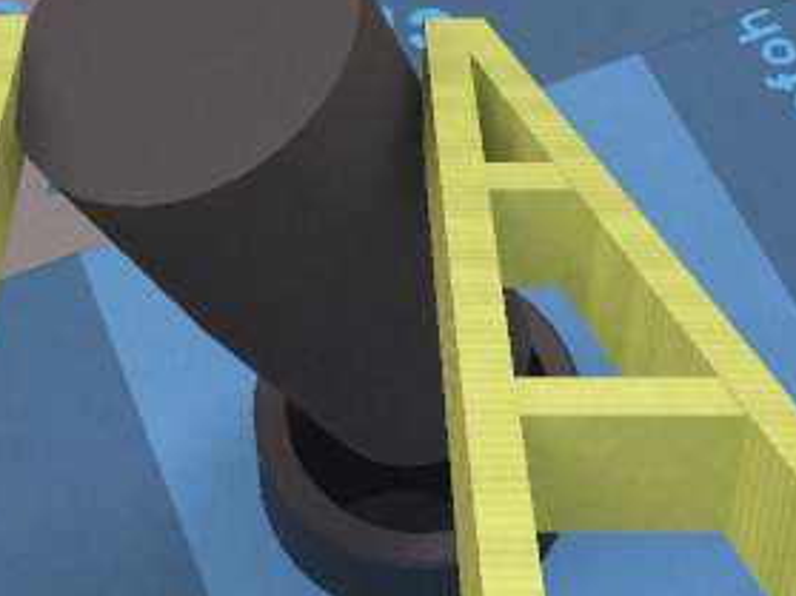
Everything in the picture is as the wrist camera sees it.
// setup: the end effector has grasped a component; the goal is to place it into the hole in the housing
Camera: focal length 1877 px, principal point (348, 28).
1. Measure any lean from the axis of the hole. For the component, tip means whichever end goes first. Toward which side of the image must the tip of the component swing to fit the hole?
Left
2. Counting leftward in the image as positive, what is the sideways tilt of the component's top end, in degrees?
20°
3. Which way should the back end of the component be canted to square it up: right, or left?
It should be canted right.
